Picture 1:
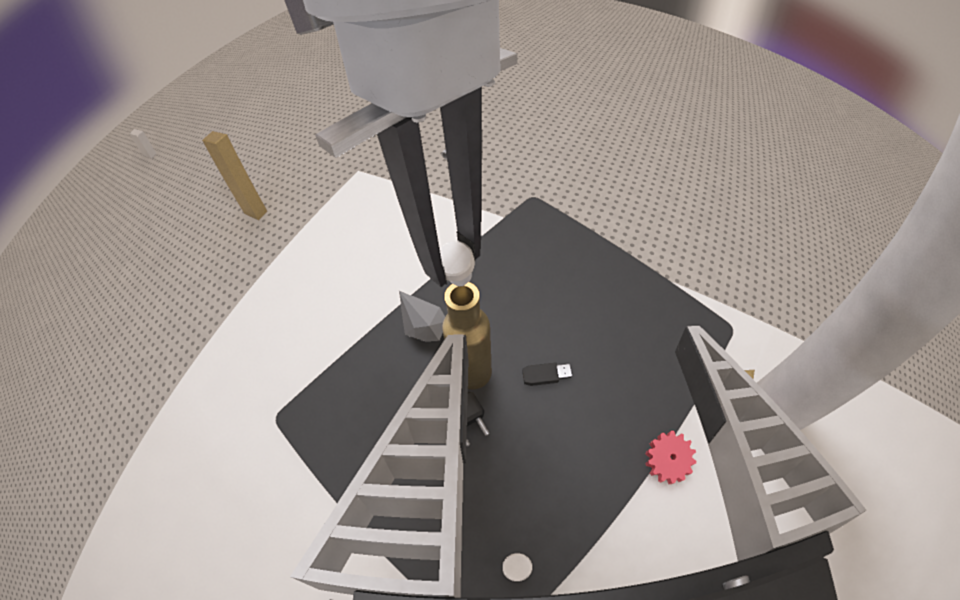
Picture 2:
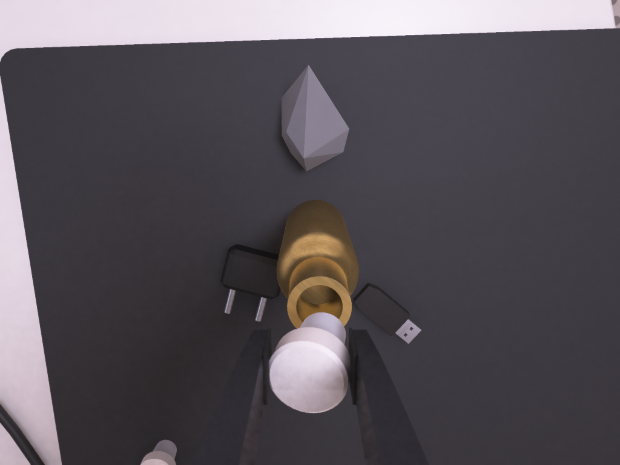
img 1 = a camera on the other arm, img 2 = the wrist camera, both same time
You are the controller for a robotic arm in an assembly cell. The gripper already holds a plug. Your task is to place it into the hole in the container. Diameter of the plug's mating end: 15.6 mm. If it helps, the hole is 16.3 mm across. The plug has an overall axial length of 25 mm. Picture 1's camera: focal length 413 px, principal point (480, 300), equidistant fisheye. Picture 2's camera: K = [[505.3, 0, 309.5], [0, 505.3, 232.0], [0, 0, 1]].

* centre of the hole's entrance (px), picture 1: (461, 295)
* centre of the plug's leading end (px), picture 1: (460, 275)
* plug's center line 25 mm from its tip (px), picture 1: (453, 257)
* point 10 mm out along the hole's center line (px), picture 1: (460, 286)
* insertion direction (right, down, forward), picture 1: [0.04, 0.54, 0.84]
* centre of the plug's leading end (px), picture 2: (323, 332)
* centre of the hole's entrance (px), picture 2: (319, 307)
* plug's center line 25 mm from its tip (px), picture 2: (306, 379)
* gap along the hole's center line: 21 mm
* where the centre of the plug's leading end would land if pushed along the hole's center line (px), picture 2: (321, 307)
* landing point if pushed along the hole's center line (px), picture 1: (462, 294)

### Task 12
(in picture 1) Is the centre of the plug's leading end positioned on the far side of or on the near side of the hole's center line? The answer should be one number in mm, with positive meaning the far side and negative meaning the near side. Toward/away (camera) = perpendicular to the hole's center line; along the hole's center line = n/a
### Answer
0

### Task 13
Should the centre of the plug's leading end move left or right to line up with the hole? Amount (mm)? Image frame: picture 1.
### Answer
left, 1 mm

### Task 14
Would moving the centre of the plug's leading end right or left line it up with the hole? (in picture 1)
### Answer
left

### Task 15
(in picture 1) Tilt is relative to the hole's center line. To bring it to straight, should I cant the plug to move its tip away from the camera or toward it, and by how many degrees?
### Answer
Tip toward the camera, 11°
